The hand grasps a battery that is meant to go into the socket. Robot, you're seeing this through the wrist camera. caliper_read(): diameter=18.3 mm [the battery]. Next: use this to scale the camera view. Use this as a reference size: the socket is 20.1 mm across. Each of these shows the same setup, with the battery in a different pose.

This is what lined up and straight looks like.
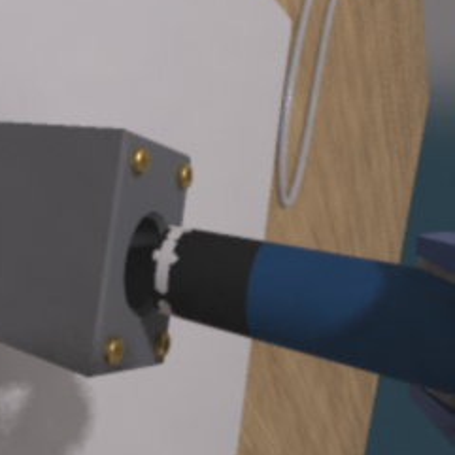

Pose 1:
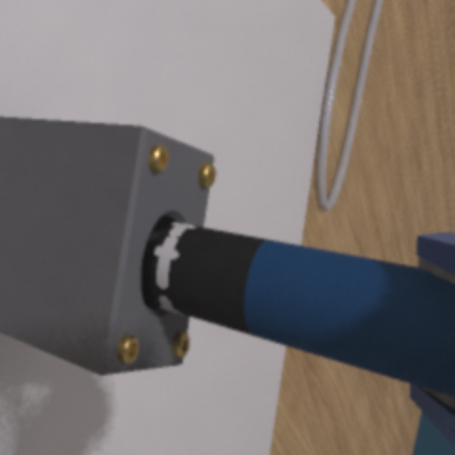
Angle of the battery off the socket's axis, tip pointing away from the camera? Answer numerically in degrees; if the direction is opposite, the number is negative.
0
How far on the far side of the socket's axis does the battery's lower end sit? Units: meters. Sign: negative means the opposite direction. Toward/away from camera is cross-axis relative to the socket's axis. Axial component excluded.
0.0008

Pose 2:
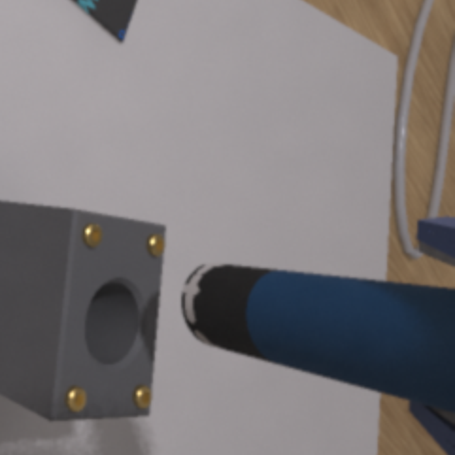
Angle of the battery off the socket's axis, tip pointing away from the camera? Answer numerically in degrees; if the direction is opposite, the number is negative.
16
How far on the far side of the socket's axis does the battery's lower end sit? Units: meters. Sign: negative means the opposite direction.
0.0063

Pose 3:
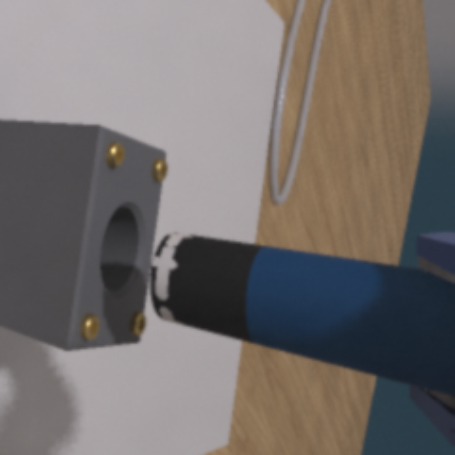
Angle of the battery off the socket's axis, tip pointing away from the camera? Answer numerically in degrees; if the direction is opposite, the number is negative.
1
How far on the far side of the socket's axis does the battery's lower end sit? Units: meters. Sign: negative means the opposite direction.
-0.0058

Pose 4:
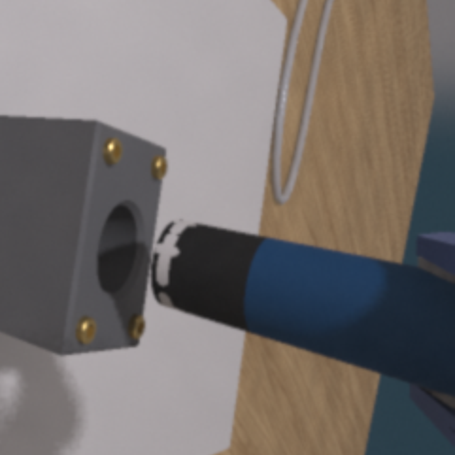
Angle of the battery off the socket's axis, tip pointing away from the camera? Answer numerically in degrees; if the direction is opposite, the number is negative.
2
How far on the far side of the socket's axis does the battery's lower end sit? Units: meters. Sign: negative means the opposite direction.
0.0001

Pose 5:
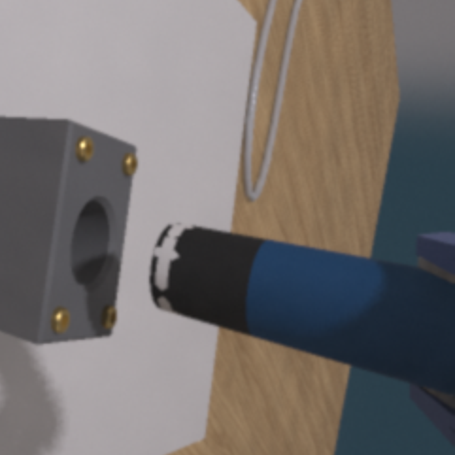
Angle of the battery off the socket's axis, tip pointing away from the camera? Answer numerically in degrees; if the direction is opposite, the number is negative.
1
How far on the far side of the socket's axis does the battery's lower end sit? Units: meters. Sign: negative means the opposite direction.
-0.0030

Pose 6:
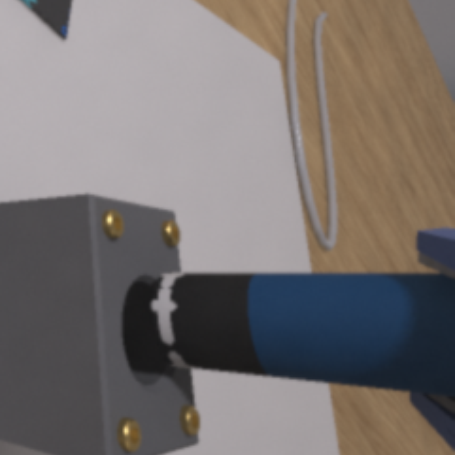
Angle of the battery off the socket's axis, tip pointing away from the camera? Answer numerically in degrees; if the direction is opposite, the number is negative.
-3
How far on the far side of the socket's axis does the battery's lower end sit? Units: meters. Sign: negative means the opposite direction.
0.0056
